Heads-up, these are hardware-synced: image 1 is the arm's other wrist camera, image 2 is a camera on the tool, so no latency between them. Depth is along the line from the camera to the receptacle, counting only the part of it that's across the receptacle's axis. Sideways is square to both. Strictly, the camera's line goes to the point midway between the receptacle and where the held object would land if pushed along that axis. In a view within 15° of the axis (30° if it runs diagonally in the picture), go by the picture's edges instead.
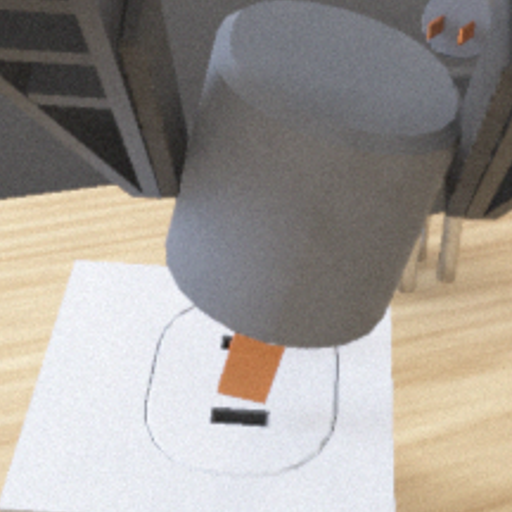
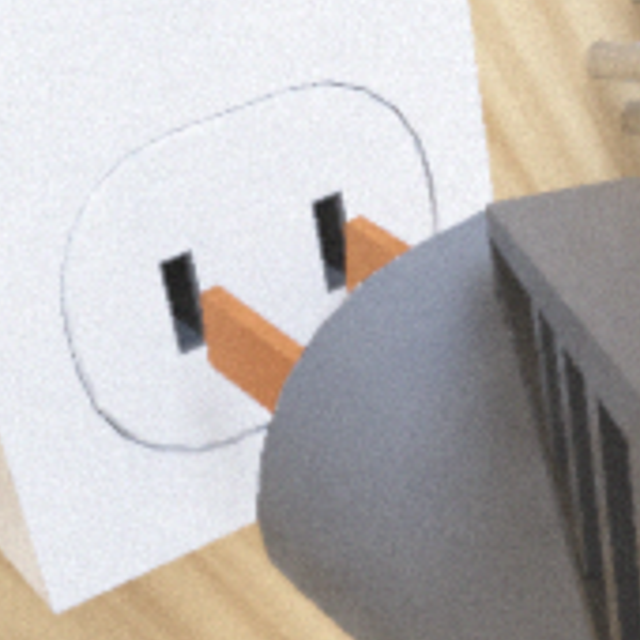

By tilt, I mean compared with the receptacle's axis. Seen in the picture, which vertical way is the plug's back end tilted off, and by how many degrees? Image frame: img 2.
Down, 4°

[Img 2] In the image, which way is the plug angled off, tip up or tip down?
Tip up

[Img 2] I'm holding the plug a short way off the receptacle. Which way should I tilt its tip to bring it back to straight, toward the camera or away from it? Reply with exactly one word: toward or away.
away

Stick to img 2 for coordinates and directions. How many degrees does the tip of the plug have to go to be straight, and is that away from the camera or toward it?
14°, away from the camera

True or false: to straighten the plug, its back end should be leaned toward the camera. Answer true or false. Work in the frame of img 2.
true
